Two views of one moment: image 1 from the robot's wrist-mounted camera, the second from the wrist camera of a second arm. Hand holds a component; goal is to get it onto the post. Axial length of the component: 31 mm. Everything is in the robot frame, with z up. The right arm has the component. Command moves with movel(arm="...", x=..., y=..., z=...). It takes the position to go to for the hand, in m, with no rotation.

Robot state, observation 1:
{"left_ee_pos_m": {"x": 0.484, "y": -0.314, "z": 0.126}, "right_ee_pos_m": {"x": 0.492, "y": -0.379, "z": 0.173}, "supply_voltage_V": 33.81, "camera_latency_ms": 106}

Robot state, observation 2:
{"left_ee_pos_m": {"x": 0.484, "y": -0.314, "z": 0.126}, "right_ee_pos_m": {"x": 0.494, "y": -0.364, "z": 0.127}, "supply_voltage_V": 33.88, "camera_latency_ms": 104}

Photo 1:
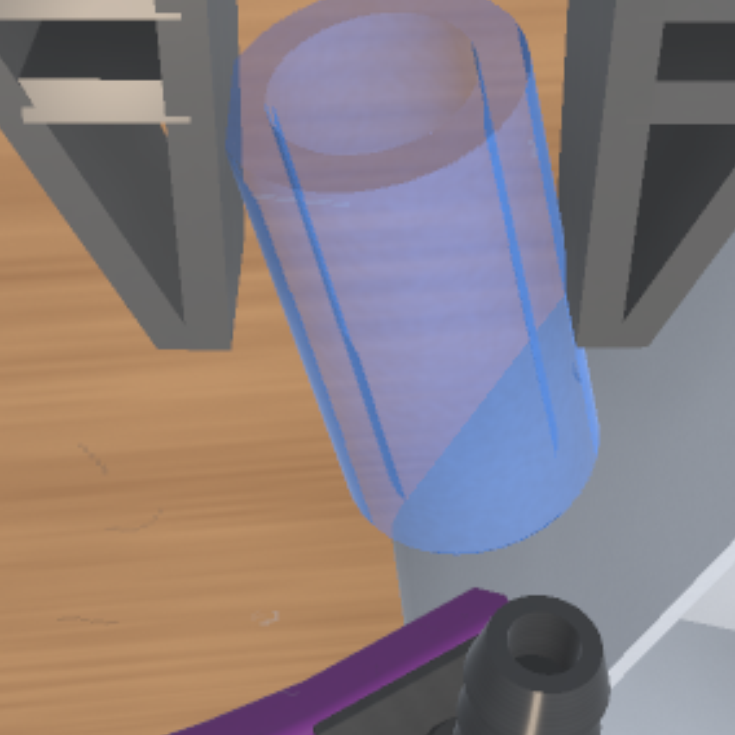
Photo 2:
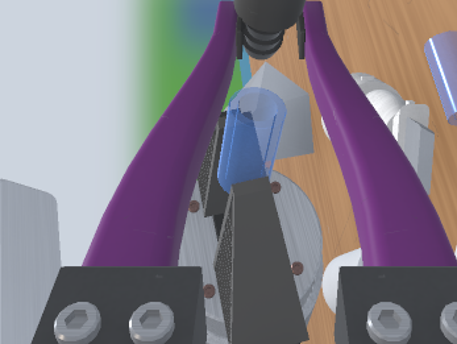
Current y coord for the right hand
-0.364

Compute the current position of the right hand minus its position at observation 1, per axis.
{"x": 0.002, "y": 0.015, "z": -0.046}

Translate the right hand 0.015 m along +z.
movel(arm="right", x=0.494, y=-0.364, z=0.142)
